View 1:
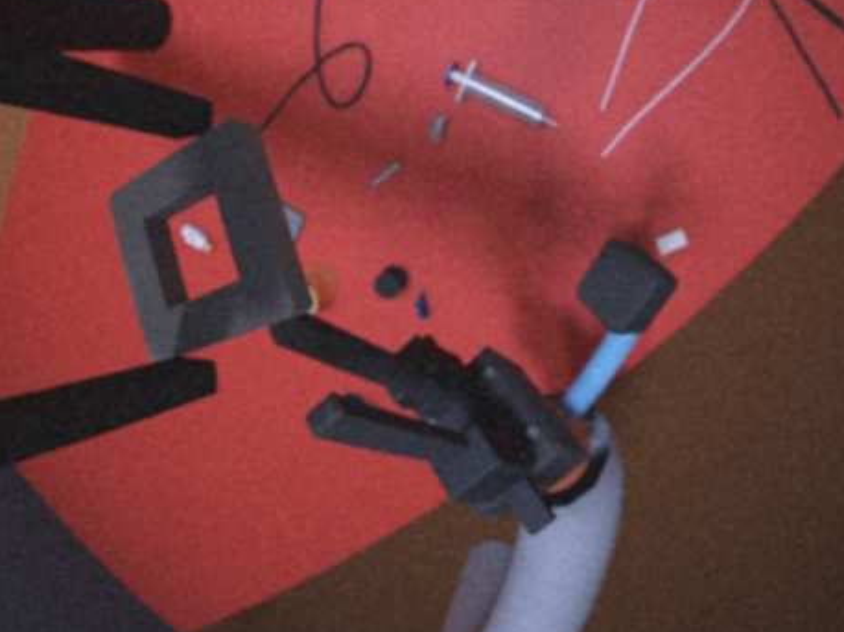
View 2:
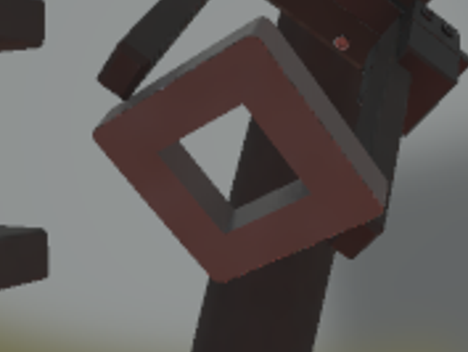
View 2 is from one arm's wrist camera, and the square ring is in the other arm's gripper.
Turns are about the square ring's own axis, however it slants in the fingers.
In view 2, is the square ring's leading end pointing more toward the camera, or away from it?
Toward

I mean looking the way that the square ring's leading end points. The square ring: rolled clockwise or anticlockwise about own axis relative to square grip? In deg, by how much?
19° anticlockwise

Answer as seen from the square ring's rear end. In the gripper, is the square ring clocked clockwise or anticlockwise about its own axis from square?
Anticlockwise
